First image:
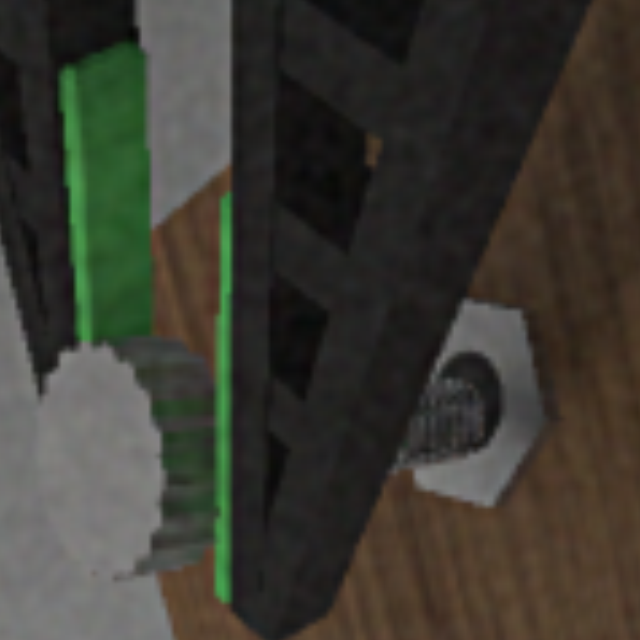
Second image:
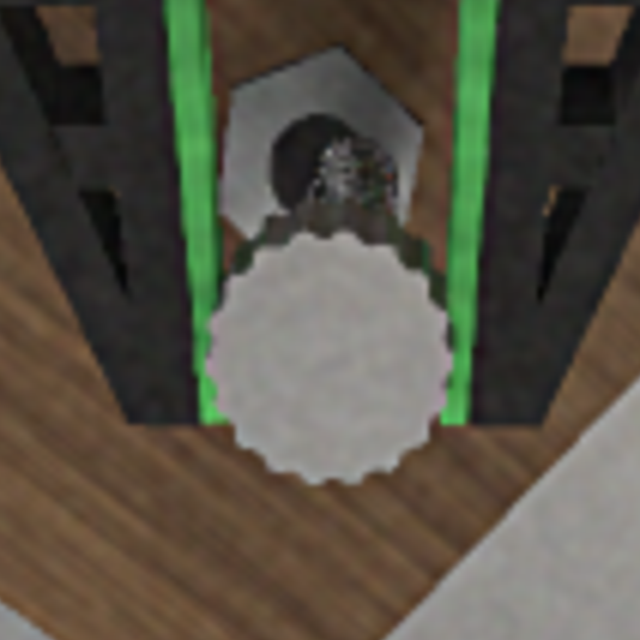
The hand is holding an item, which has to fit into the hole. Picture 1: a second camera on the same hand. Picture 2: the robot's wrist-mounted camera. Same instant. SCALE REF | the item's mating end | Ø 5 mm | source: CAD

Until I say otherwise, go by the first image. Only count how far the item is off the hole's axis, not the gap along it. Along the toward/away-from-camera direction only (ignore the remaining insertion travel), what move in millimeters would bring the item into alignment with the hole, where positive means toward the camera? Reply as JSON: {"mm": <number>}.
{"mm": -2.3}
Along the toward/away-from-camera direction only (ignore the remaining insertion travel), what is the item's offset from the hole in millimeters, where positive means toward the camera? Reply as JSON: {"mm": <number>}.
{"mm": 2.3}
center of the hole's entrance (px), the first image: (466, 403)
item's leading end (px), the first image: (457, 420)
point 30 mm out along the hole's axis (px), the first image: (109, 445)
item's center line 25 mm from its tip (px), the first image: (150, 458)
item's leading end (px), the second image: (356, 179)
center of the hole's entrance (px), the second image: (318, 171)
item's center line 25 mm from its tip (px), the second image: (333, 335)
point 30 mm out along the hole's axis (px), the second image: (293, 348)
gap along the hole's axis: 3.6 mm
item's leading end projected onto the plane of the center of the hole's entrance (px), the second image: (358, 162)
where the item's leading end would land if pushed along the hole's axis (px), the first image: (493, 415)
